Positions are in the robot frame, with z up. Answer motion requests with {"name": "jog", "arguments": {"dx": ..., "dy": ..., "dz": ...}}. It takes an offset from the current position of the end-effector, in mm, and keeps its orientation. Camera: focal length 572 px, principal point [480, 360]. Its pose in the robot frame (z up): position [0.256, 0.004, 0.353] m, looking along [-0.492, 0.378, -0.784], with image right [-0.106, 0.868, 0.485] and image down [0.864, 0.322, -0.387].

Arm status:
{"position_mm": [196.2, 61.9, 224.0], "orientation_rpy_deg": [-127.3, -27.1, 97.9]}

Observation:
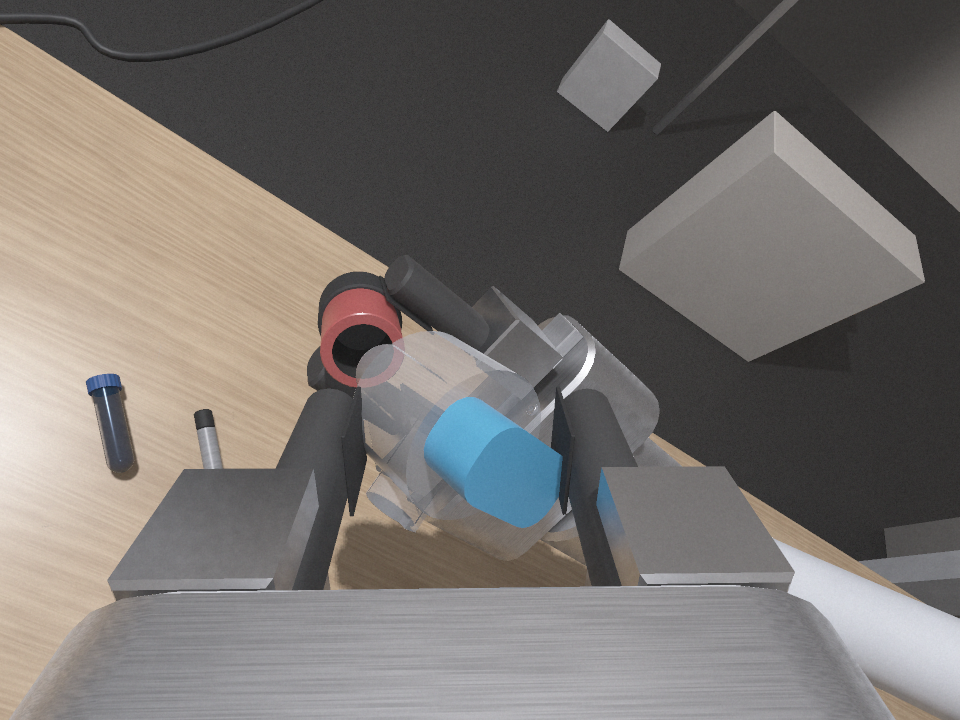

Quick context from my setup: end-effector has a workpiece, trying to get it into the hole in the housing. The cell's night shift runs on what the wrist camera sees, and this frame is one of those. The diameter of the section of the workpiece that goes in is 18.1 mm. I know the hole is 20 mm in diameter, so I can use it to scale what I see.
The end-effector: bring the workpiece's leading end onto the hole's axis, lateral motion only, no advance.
{"name": "jog", "arguments": {"dx": 0.4, "dy": -5.2, "dz": -0.5}}
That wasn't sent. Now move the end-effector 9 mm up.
{"name": "jog", "arguments": {"dx": 0.0, "dy": 0.0, "dz": 9.0}}
